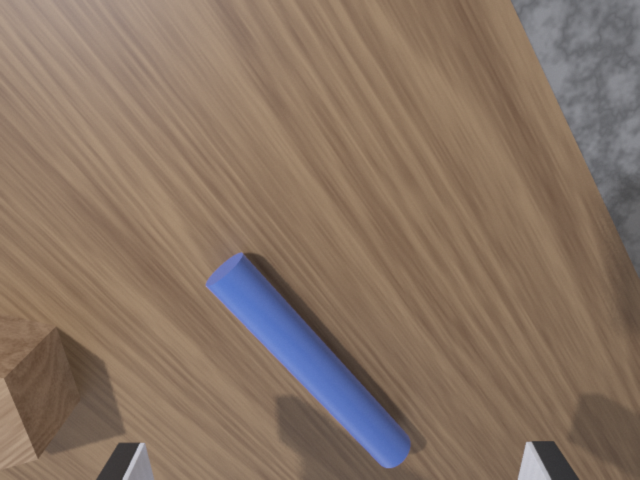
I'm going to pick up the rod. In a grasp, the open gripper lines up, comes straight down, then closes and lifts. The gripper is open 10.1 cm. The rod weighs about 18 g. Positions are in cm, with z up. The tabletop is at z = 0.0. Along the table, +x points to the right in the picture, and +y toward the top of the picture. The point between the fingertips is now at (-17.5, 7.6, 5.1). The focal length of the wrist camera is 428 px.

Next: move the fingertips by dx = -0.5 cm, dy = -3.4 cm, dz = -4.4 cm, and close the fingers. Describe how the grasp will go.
It's held firmly, and lifts cleanly.

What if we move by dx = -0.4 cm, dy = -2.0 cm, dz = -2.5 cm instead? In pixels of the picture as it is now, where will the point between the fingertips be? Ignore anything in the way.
(321, 447)

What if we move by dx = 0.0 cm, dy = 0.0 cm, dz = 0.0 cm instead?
(334, 470)

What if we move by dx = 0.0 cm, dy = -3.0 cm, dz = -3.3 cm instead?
(331, 448)
